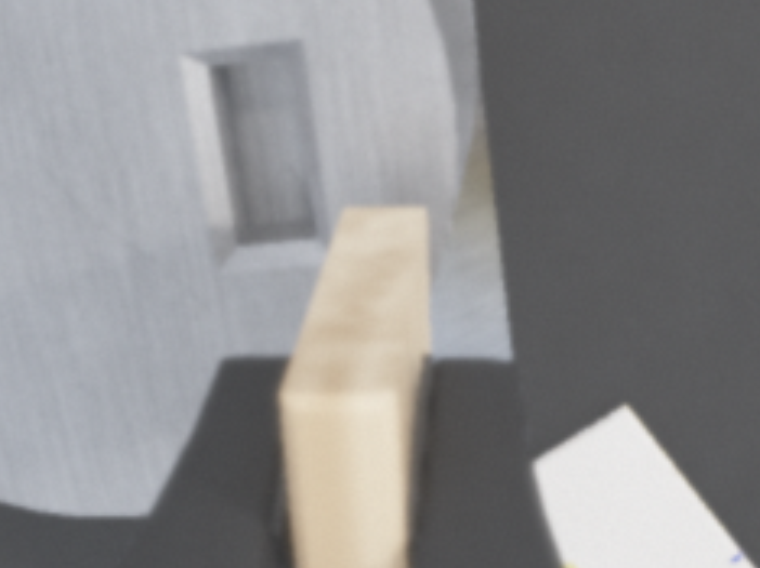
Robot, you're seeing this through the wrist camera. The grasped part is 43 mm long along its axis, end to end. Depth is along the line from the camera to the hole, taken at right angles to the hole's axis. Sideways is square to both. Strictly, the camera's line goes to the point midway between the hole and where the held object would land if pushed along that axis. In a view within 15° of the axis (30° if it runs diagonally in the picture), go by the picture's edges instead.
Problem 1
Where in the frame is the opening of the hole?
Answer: [258, 159]
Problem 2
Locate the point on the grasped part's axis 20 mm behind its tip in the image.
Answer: [372, 381]
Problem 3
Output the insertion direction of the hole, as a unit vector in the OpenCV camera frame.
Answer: [-0.01, -0.41, 0.91]
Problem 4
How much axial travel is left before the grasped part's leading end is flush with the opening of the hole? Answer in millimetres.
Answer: 6.6 mm
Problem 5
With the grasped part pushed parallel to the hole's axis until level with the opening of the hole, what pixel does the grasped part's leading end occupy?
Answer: [397, 271]
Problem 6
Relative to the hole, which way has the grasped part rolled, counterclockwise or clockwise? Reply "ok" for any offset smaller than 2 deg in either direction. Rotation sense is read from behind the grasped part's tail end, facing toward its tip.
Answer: Clockwise
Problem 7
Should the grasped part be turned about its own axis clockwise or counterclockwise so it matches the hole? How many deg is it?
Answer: 6 deg counterclockwise
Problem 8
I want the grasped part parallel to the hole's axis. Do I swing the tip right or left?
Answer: Right
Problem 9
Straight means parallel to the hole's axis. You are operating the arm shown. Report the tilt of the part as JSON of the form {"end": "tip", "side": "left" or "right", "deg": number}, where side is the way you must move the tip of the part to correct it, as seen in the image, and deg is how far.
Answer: {"end": "tip", "side": "right", "deg": 2}
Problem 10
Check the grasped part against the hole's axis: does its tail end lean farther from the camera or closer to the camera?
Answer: Closer
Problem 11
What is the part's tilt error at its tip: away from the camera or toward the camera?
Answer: The tip is off by 2° away from the camera.
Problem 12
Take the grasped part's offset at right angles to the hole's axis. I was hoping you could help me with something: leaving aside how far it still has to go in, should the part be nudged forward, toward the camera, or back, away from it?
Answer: forward
